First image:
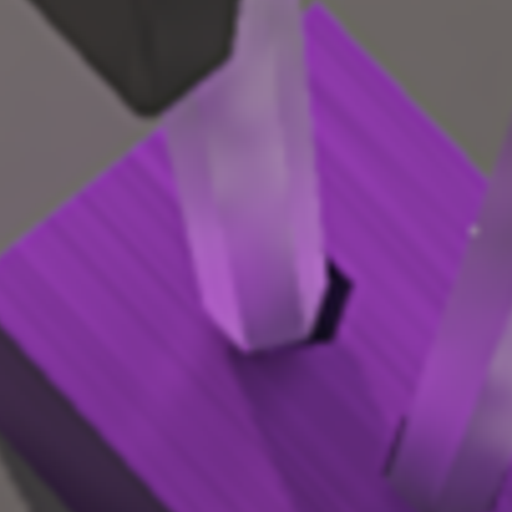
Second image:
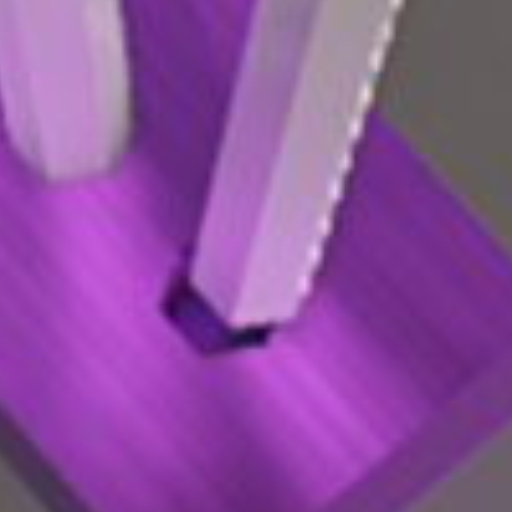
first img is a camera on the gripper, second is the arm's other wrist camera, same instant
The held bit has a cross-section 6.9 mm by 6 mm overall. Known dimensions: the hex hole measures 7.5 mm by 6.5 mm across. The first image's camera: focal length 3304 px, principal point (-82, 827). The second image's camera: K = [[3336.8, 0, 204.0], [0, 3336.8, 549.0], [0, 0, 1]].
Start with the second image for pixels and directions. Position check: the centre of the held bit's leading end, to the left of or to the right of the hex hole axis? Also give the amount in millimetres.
Right, 2 mm
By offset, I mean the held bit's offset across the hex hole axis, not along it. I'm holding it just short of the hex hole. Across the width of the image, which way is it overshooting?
To the right.
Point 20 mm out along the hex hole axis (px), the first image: (324, 144)
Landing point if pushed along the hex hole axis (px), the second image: (251, 284)
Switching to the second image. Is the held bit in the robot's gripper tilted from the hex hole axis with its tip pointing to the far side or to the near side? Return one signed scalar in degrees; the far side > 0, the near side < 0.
-6
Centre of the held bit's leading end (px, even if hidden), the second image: (251, 275)
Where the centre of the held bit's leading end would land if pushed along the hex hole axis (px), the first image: (263, 307)
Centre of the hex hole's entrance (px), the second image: (223, 297)
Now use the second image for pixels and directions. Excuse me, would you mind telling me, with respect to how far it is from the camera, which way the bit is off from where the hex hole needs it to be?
Too far from the camera
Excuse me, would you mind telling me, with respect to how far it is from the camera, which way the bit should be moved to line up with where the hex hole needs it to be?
Nearer the camera
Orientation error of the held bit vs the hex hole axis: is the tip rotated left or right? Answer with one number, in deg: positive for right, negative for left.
-7
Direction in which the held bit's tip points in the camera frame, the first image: [0.15, 0.12, 0.98]
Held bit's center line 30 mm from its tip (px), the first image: (237, 124)
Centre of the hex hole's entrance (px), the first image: (290, 295)
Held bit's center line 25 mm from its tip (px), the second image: (311, 62)
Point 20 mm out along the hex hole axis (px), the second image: (216, 176)
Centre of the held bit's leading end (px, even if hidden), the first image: (265, 296)
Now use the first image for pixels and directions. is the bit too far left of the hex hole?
yes
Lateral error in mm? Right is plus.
-1 mm
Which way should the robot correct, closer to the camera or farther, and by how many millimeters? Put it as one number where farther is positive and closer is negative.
+1 mm
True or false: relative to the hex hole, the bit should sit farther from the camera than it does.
True
